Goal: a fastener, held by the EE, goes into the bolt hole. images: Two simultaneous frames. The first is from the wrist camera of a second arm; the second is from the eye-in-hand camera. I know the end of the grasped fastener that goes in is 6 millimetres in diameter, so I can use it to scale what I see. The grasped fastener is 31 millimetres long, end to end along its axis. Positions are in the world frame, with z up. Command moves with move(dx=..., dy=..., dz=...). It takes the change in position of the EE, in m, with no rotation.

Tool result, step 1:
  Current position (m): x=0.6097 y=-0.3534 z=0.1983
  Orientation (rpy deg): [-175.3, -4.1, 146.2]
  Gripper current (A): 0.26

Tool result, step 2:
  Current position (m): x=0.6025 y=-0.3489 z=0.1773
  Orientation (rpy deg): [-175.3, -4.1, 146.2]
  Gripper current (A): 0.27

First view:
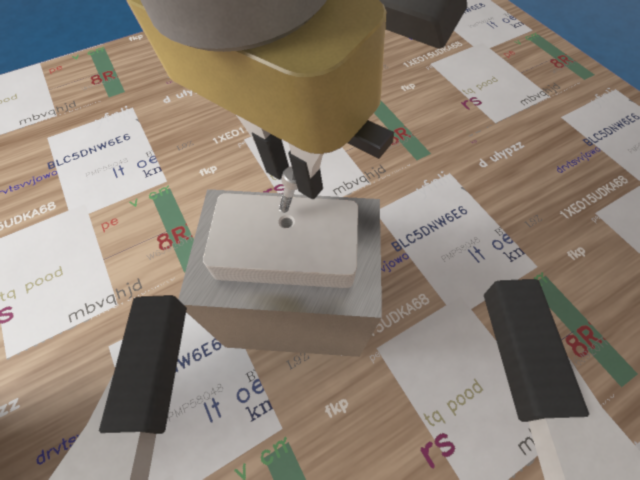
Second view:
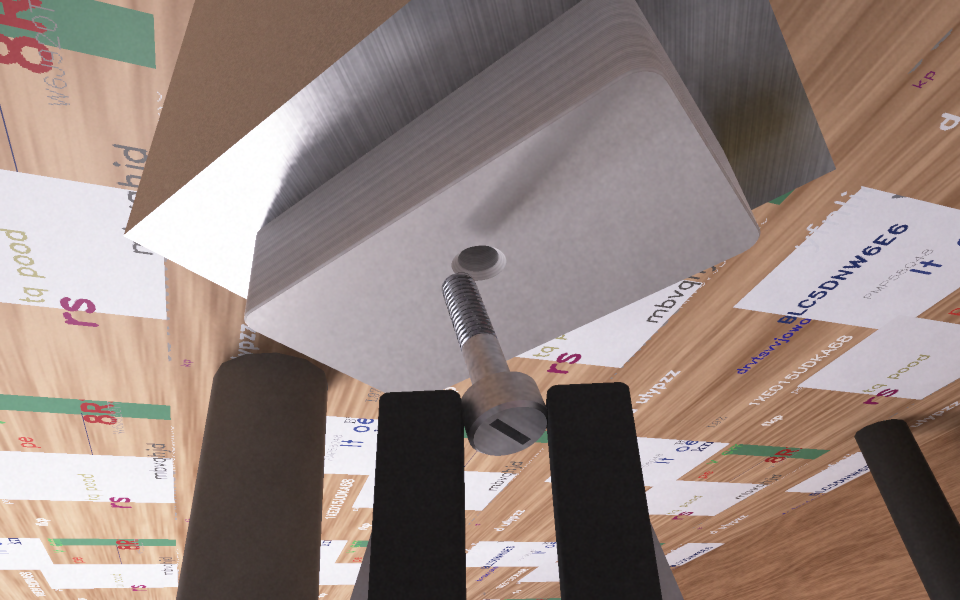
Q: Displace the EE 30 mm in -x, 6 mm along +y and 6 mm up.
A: move(dx=-0.0300, dy=0.0060, dz=0.0060)

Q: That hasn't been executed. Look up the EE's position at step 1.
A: x=0.6097 y=-0.3534 z=0.1983

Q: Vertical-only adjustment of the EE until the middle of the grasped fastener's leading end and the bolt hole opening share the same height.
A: move(dx=0.0000, dy=0.0000, dz=-0.0066)

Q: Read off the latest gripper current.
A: 0.27 A
